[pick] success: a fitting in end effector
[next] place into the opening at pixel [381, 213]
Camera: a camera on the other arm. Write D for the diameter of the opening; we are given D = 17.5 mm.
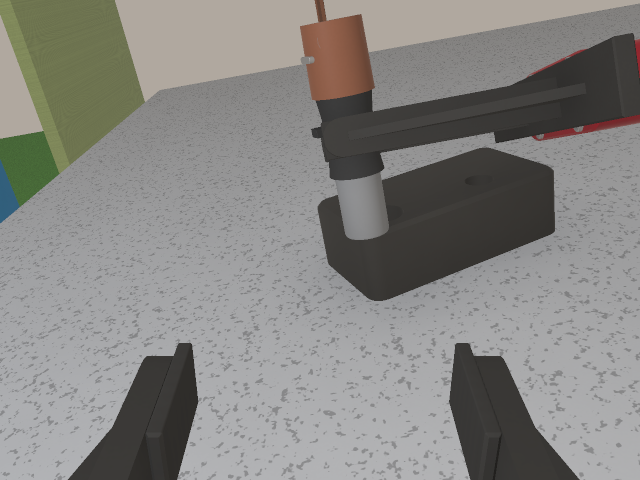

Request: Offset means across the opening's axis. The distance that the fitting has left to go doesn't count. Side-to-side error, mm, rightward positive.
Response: -6.6 mm
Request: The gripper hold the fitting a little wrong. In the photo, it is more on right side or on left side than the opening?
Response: Left side
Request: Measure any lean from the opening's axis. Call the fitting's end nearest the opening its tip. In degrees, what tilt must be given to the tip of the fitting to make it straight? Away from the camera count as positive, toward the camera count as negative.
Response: +5.2°
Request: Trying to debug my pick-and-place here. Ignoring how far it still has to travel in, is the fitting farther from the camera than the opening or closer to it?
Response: Closer
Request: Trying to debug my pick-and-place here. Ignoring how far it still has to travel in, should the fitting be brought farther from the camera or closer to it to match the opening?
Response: Farther
